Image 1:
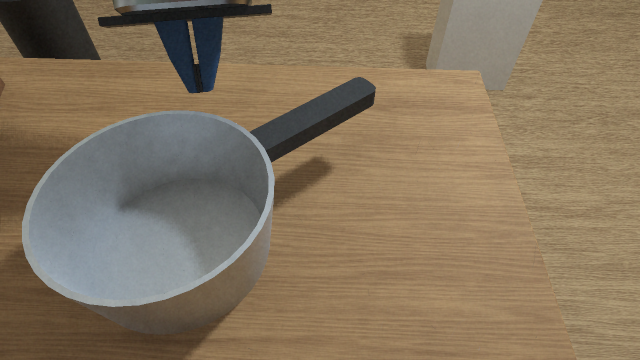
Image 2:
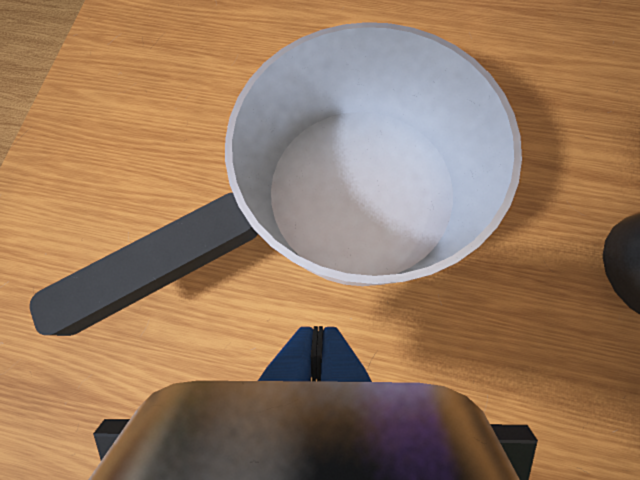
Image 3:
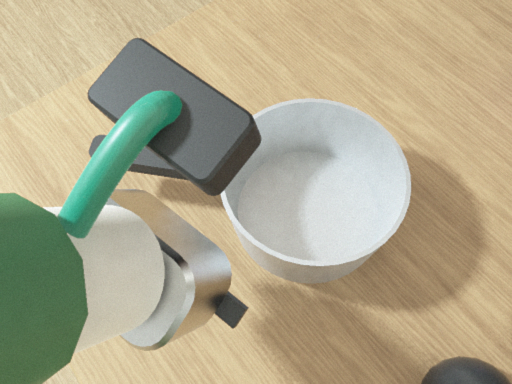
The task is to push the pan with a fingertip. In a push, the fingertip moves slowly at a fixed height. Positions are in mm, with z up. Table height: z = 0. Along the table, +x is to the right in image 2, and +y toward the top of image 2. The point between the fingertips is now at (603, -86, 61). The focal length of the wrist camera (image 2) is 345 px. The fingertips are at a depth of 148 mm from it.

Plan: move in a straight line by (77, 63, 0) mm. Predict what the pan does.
It slides, and turns counterclockwise by about 35° (seen from above).

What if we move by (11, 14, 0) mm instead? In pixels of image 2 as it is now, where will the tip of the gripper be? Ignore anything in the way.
(342, 305)

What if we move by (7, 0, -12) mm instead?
(334, 338)

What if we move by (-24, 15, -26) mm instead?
(273, 307)

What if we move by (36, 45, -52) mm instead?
(382, 260)
